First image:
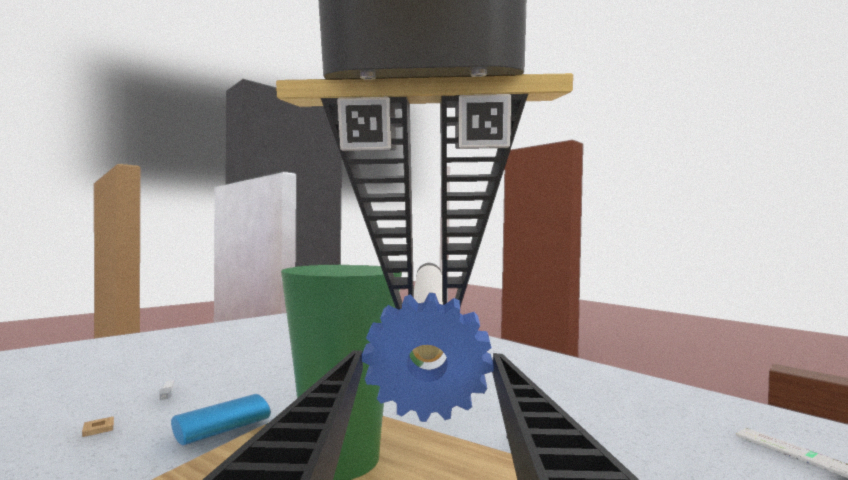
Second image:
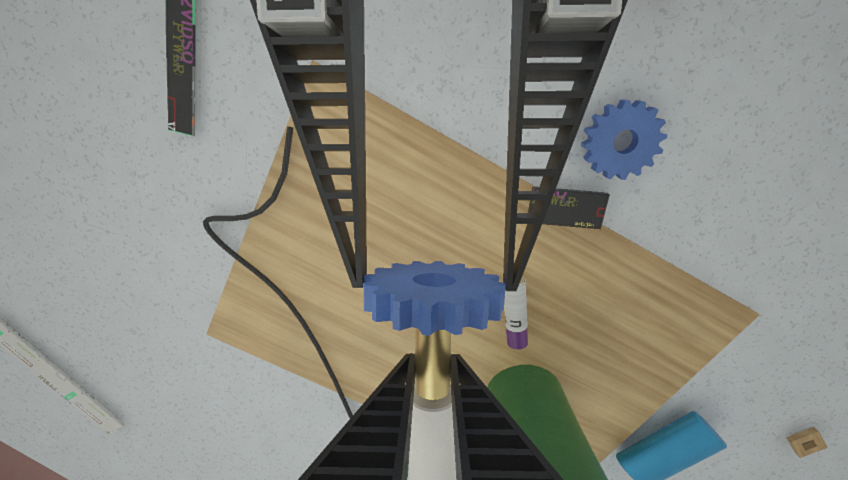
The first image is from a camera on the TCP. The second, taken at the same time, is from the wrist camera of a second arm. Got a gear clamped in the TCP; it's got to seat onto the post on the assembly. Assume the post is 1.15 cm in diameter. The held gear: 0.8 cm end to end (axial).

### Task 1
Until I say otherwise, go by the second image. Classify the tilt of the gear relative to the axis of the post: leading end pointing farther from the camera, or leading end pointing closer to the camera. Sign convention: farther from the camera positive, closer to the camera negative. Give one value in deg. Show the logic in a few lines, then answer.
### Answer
Leading end at (433, 304)
10 mm back along its center line: (434, 273)
If it were straight, that would be at (433, 274)
The difference has a component of 1.0 px farther from the camera
At about 1.25 px/mm, that's 1.0 / 1.25 = 0.8 mm
Its tail end leans asin(0.8 / 10) = 5° that way, so its leading end points closer to the camera
Final answer: -5
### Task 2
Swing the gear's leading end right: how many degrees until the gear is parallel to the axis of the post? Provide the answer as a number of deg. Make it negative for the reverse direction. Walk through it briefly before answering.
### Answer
Leading end at (433, 304)
10 mm back along its center line: (434, 273)
If it were straight, that would be at (433, 274)
The difference has a component of 1.0 px right
At about 3.3 px/mm, that's 1.0 / 3.3 = 0.3 mm
Its tail end leans asin(0.3 / 10) = 2° that way, so its leading end points left
Final answer: 2
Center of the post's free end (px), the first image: (428, 349)
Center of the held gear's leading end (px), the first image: (428, 351)
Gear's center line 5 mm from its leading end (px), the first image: (427, 358)
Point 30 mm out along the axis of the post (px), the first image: (427, 392)
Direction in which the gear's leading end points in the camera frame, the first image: [0.04, -0.21, 0.98]
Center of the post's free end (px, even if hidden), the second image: (433, 311)
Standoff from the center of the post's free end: 2.5 mm
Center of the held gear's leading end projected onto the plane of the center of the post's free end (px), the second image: (433, 311)
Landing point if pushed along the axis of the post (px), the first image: (428, 348)
